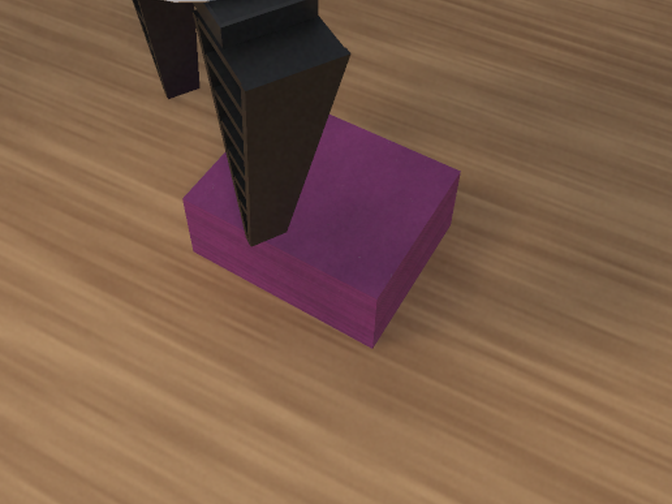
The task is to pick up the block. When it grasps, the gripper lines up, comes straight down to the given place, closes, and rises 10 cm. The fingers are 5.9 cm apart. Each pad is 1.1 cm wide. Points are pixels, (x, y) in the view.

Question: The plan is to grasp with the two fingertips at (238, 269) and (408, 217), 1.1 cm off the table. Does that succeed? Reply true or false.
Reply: false
